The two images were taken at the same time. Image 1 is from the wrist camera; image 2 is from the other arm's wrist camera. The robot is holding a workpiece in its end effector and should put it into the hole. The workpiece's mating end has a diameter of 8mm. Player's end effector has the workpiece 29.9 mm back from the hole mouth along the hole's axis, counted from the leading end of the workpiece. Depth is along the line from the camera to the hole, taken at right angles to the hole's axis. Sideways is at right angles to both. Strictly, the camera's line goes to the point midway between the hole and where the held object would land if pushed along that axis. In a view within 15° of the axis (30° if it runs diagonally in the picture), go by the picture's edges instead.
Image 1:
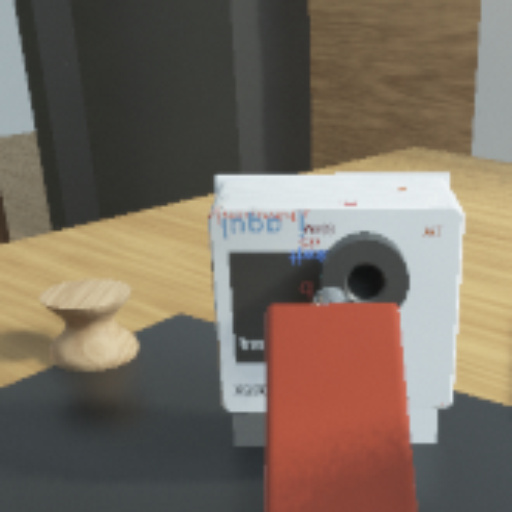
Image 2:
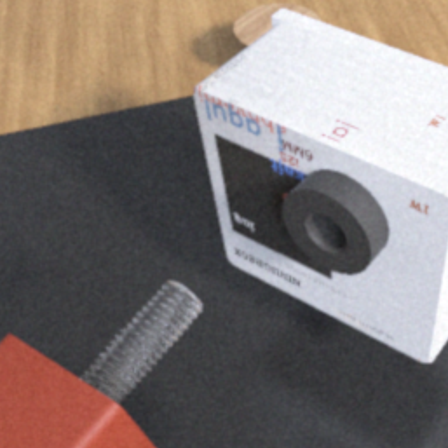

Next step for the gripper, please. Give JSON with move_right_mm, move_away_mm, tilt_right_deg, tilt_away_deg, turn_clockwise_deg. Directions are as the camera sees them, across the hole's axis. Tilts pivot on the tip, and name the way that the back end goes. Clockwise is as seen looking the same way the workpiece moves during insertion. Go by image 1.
{"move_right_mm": 8.0, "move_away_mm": 6.9, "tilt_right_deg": 1, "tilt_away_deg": -6, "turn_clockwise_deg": 0}
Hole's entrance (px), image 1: (365, 283)
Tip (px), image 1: (331, 304)
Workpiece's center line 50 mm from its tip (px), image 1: (336, 450)
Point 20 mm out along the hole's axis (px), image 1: (370, 314)
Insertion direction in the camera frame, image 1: [-0.04, -0.48, 0.87]
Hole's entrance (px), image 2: (326, 233)
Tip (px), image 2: (185, 295)
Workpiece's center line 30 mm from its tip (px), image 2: (59, 436)
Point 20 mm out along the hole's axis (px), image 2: (264, 300)
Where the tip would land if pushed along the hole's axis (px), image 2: (287, 194)
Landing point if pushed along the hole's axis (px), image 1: (328, 259)
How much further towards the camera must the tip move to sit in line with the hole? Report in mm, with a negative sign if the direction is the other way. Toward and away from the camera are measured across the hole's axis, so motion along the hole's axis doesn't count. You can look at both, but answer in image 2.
-0.4
